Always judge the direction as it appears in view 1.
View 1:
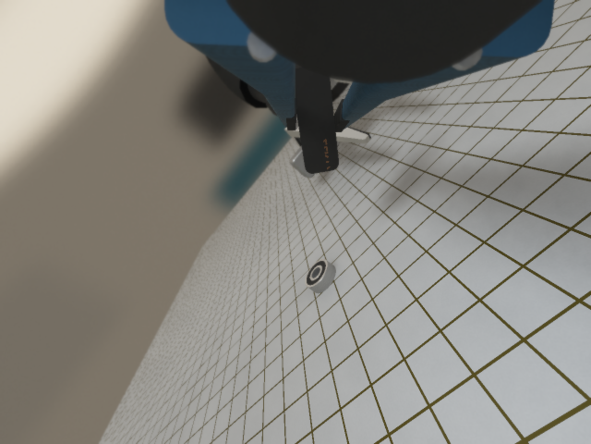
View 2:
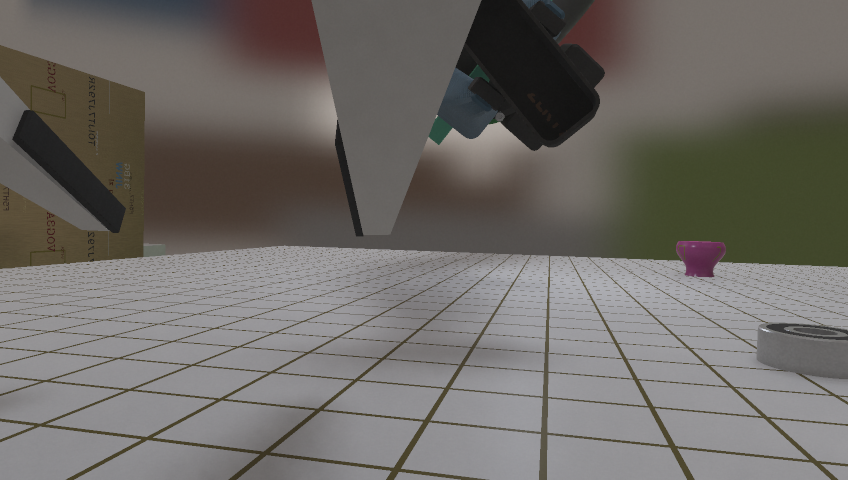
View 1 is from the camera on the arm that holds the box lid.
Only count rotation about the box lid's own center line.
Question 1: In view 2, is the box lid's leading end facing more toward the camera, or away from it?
Toward
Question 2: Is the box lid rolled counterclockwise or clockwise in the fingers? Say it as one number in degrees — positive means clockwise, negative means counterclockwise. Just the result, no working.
-11.6
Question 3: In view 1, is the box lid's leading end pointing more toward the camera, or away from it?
Away
